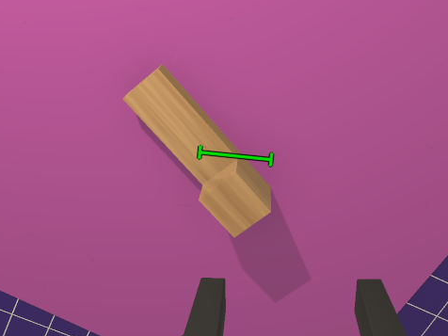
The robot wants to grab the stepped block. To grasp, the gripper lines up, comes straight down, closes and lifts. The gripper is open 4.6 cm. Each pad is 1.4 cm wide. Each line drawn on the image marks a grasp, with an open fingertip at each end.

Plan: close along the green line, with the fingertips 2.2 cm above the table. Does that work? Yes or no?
No
